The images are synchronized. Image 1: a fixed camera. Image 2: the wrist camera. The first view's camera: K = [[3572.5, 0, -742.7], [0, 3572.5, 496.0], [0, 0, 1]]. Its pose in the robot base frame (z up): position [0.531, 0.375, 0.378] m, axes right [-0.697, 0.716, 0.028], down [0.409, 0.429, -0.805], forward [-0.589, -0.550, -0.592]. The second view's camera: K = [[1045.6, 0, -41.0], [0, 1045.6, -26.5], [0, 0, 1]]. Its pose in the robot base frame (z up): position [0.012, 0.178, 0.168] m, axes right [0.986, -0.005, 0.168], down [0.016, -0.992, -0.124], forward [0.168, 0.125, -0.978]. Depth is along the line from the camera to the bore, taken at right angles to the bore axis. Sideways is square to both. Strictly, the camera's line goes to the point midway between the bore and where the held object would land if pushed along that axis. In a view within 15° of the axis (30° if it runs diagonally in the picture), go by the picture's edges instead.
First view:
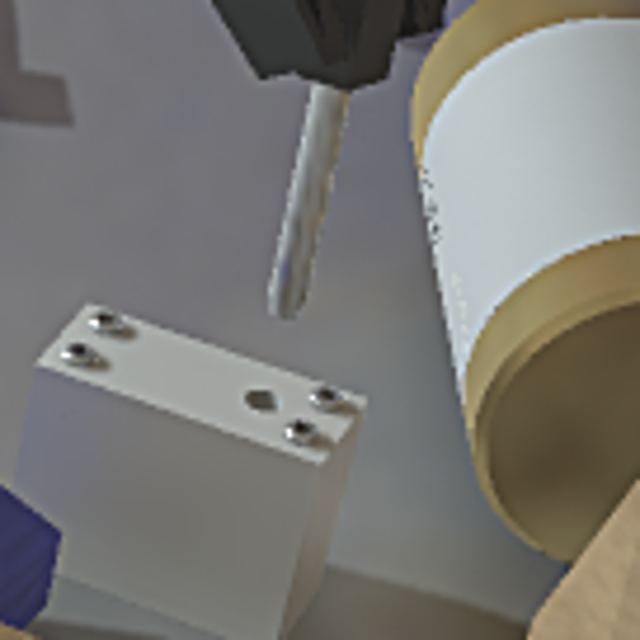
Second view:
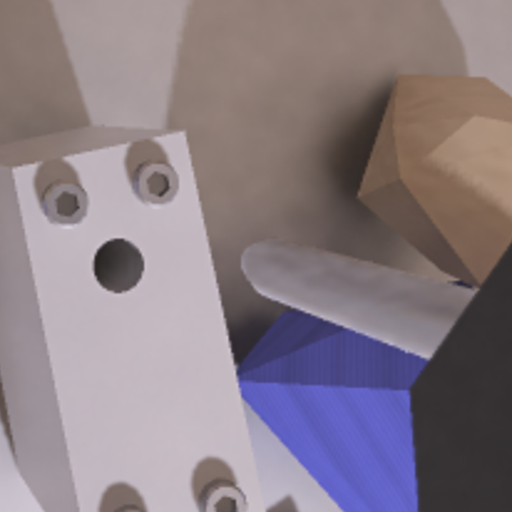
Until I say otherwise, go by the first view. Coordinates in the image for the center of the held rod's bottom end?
(283,312)
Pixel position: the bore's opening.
(263,400)
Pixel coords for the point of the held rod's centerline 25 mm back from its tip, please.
(312,181)
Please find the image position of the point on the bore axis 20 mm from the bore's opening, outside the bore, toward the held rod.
(287,301)
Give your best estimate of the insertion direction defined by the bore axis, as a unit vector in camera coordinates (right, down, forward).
[-0.03, 0.81, 0.59]
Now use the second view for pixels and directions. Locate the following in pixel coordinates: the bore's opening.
(118,265)
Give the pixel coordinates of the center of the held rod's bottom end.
(258,262)
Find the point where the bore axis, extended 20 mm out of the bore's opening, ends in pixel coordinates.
(178,293)
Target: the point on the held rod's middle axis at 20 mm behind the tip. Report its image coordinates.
(367,298)
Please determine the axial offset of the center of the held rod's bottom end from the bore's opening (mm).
23 mm
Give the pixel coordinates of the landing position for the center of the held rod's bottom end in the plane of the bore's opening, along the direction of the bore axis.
(176,236)
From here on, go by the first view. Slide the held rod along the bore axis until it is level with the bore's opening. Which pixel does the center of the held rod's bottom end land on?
(256,427)
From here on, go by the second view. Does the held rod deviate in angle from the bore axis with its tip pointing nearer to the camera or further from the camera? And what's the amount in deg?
Nearer, 1.3°
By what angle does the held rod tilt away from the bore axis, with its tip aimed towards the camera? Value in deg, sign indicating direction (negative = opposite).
1.3
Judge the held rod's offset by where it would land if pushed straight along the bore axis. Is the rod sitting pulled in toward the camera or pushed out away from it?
Pushed out away from the camera, 6 mm.
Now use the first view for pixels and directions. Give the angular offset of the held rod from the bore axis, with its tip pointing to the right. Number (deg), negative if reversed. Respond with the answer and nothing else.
0.8
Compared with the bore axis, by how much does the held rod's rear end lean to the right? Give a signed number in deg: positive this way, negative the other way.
-0.8
